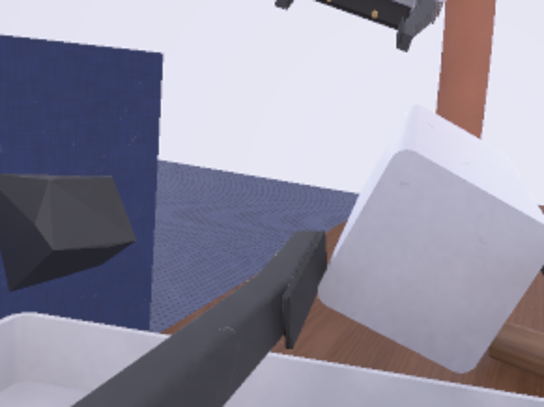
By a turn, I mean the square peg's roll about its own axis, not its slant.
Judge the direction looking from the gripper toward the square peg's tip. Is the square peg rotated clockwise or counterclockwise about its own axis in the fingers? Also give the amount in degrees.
clockwise, 30.4°
